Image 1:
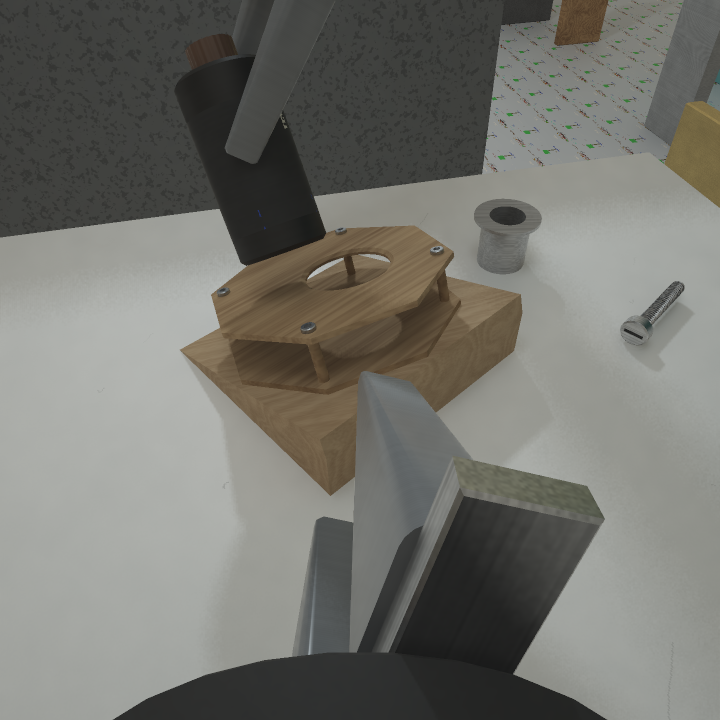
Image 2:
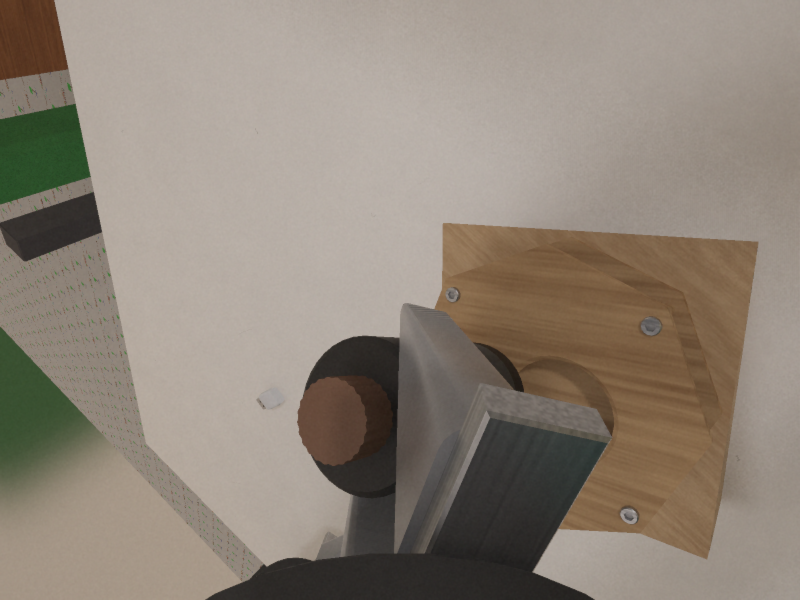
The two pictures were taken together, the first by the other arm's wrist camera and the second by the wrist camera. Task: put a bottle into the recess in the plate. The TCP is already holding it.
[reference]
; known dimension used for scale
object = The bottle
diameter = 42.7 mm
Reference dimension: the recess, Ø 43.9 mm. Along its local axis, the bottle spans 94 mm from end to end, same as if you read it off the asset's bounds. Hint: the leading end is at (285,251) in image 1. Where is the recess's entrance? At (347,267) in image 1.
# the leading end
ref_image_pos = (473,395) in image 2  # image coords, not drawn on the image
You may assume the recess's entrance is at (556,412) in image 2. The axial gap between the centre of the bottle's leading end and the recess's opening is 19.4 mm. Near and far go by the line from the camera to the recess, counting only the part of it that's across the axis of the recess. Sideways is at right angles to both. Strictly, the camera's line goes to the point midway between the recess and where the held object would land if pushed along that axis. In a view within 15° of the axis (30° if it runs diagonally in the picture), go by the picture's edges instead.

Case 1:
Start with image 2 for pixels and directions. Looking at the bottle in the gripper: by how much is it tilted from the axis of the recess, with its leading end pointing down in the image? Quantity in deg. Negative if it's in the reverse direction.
7

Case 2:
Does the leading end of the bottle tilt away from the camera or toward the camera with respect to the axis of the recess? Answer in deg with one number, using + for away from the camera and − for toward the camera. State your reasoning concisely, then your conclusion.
Leading end at (473,395)
50 mm back along its center line: (415,405)
If it were straight, that would be at (397,447)
The difference has a component of 33.2 px toward the camera
At about 2.21 px/mm, that's 33.2 / 2.21 = 15.0 mm
Its back end leans asin(15.0 / 50) = 17° that way, so its leading end points away from the camera
=> 17

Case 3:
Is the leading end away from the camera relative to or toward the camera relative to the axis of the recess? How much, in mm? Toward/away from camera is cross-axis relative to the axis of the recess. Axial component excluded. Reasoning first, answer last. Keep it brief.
Image 2: leading end at (473,395), recess at (556,412)
Image 1: leading end at (285,251), recess at (347,267)
Let g be the gap along the axis, d the offset away from image 2's camera, and s the offset downward in image 2
s ≈ -25.2 mm
In image 2 it looks 18.3 mm out along the axis: 0.53 g + 0.85 d + 0.09 s = 18.3
In image 1 it looks 14.3 mm out along the axis: 0.92 g - 0.38 d - 0.05 s = 14.3
Solving: g = 19.2 mm, d = 12.2 mm
=> away, 12.2 mm

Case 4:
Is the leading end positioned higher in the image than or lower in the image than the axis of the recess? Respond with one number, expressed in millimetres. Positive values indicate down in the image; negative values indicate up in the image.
-25.2
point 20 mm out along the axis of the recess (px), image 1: (337,230)
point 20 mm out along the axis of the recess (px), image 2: (536,432)
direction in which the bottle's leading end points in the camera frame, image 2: [0.50, 0.10, 0.86]
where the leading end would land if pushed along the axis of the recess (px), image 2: (496,380)
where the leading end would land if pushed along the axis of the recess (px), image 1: (296,288)

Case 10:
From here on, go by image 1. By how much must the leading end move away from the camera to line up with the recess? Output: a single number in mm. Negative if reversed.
8.0

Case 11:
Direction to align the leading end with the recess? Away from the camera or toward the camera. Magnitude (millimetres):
away, 8.0 mm
